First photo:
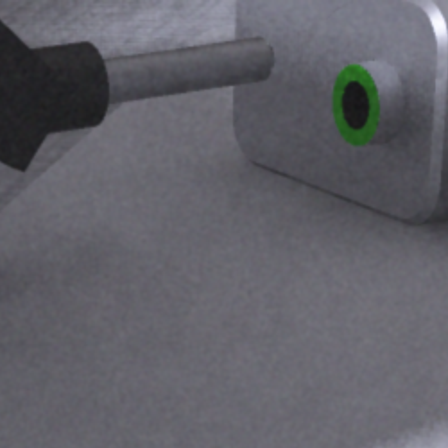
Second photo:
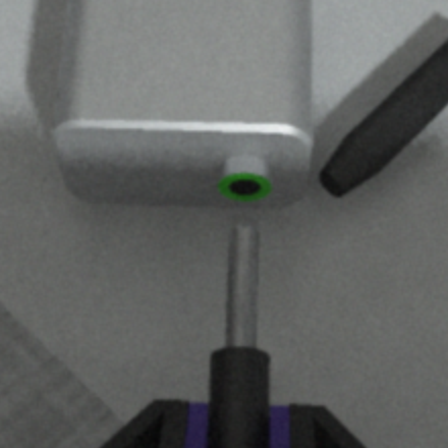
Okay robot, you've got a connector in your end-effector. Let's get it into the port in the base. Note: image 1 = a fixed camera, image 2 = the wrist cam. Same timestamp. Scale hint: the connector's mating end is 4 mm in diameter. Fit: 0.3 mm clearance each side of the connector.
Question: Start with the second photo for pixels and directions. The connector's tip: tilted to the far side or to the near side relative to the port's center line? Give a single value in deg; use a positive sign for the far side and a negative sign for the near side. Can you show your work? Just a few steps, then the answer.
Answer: If it were straight, the connector would be seen about 61° from end-on
It's seen about 62° from end-on
Its rear end leans 62 - 61 = 1° to the far side, so its tip points to the near side
Final answer: -1
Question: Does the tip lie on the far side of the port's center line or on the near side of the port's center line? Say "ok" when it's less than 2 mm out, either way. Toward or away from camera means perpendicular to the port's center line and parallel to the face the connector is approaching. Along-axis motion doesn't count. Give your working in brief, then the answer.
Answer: The second photo: tip at [244, 229], port at [244, 187]
The first photo: tip at [266, 58], port at [355, 105]
Let g be the gap along the axis, d the offset away from the second photo's camera, and s the offset to the right in the second photo
s ≈ 0.1 mm
In the second photo it looks 5.6 mm out along the axis: 0.85 g + 0.52 d = 5.6
In the first photo it looks -5.3 mm across the axis (down is positive): 0.97 d + 0.26 s = -5.3
Solving: g = 9.9 mm, d = -5.5 mm
Final answer: near side
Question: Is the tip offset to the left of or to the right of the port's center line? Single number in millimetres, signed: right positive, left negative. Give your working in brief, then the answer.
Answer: Tip at [244, 229], port at [244, 187]
Gap along the axis ≈ 9.9 mm
Pushed straight in, it lands at [246, 165]
Its miss has a component of 0.9 px right
Scale that way ≈ 7.25 px/mm
Offset = 0.9 / 7.25 = 0.1 mm
Final answer: 0.1
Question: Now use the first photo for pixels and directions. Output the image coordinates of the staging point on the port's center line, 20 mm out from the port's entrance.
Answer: [166, 132]
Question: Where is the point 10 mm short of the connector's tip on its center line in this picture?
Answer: [169, 72]
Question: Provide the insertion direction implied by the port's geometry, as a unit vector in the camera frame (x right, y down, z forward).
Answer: [0.94, -0.18, 0.30]
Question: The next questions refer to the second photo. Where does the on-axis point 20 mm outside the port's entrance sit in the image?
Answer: [240, 317]
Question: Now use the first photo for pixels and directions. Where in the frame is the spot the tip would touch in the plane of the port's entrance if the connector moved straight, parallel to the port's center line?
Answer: [359, 46]
